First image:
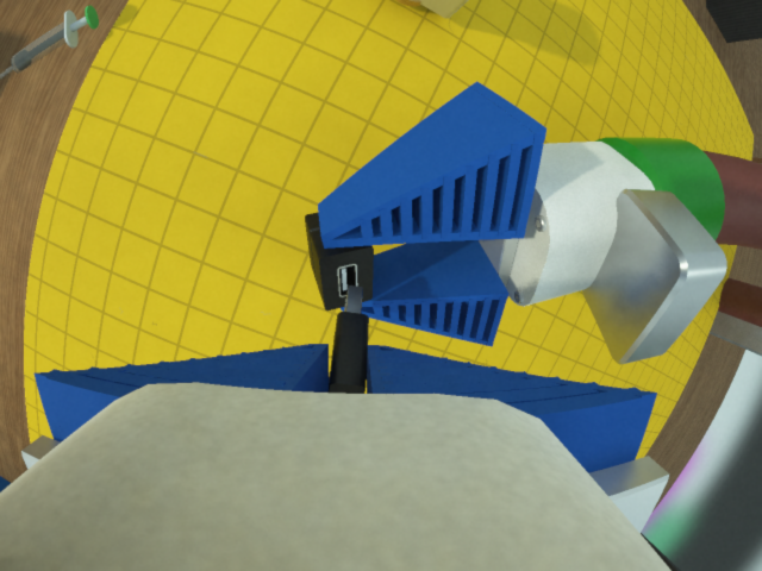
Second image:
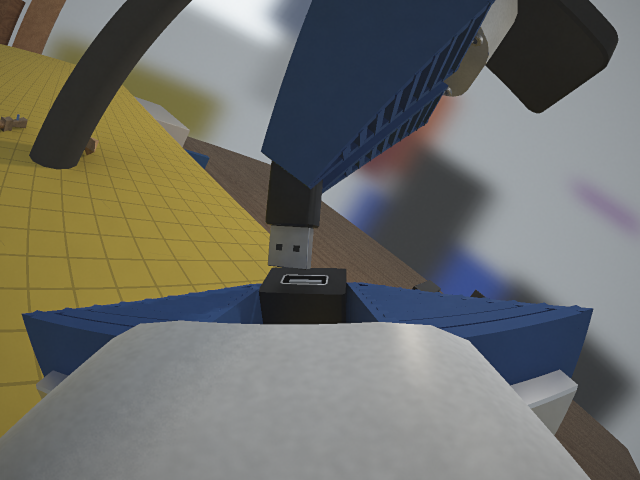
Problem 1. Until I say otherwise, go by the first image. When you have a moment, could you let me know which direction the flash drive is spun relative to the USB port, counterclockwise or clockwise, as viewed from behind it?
Clockwise
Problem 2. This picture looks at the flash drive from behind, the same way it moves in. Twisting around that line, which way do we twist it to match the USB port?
Counterclockwise.
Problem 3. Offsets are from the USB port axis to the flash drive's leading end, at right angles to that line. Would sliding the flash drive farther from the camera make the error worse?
Yes
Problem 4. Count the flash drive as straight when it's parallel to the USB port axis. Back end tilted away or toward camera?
toward
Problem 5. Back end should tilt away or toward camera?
away
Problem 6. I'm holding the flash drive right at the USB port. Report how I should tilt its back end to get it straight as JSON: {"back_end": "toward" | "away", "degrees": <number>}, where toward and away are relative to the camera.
{"back_end": "away", "degrees": 9}
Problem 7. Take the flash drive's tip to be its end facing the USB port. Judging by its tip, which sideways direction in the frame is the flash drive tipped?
Right
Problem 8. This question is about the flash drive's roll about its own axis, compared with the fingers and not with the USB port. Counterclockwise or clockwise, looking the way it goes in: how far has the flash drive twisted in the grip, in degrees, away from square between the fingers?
clockwise, 8 degrees
